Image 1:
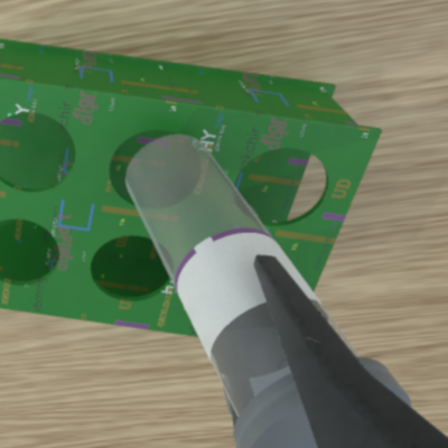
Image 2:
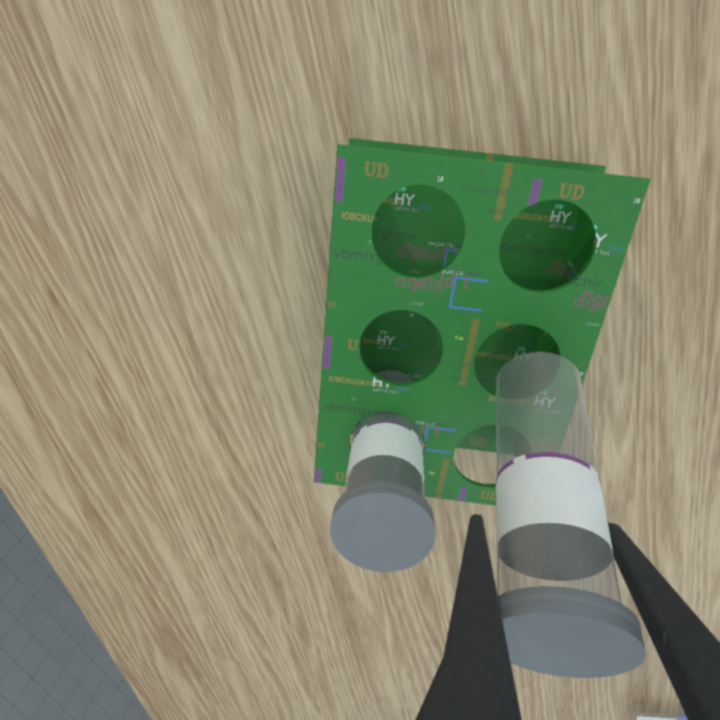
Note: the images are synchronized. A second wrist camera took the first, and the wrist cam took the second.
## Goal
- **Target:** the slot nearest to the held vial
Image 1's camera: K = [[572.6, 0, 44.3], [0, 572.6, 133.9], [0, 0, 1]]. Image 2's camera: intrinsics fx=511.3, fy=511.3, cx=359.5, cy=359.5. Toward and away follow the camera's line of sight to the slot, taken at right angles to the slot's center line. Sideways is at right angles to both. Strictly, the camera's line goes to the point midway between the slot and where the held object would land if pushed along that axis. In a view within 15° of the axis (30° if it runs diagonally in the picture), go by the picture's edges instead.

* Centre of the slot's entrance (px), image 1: (154, 170)
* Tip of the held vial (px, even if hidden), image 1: (166, 169)
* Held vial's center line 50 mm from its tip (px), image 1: (243, 296)

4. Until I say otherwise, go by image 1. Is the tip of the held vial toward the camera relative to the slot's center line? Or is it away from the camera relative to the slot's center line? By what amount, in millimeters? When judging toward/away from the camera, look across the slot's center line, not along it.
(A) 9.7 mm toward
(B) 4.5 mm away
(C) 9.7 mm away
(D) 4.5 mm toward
D

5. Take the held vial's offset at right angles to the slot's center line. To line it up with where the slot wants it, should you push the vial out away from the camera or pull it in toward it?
Push out
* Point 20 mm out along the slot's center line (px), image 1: (161, 205)
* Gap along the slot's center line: 8.2 mm
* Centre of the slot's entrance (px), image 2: (516, 363)

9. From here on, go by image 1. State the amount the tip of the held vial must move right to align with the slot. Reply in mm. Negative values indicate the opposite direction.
-3.7
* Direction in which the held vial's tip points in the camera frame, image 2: [0.19, -0.65, 0.73]
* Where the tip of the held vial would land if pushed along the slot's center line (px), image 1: (163, 156)
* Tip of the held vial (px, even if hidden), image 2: (537, 380)

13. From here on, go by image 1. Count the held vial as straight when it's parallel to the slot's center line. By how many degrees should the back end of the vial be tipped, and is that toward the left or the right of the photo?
12.5°, toward the left.

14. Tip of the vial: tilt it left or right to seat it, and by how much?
Right by 12.5°
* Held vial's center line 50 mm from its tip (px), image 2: (549, 511)
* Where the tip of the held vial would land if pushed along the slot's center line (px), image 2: (531, 369)

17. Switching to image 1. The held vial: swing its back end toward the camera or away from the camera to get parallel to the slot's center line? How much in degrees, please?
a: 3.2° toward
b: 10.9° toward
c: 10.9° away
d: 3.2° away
b
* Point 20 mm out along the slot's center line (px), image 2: (529, 391)

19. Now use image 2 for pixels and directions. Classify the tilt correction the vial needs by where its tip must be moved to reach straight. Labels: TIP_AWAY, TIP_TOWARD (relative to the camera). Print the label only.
TIP_AWAY

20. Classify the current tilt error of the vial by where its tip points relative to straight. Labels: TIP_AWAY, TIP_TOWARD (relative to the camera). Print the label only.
TIP_TOWARD

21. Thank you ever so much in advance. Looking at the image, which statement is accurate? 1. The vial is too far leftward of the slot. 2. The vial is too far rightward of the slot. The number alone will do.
2
